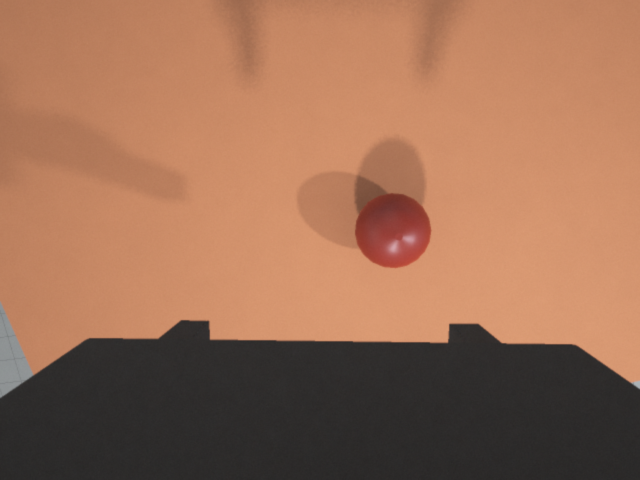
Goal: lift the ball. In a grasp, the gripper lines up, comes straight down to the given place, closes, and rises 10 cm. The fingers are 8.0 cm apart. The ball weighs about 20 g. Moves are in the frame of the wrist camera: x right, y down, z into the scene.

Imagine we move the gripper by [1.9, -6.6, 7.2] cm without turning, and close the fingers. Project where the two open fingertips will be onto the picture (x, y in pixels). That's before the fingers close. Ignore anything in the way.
[284, 176] and [437, 177]

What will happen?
The fingers miss it, and close on air.
